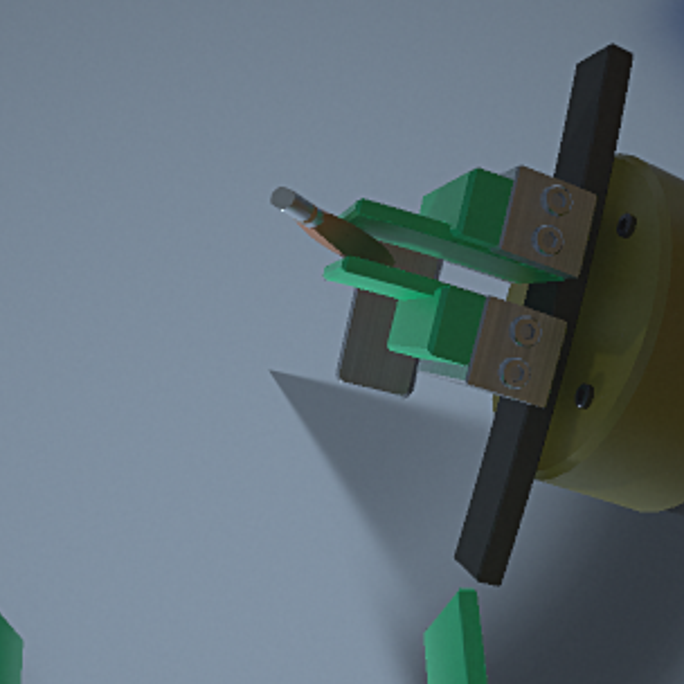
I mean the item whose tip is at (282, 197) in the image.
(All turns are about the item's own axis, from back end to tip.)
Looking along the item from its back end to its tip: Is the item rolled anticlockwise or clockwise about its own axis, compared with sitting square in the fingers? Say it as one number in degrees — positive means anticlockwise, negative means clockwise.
16
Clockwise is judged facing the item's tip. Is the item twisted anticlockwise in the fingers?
no
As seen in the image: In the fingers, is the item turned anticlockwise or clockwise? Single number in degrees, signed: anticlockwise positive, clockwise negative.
-16
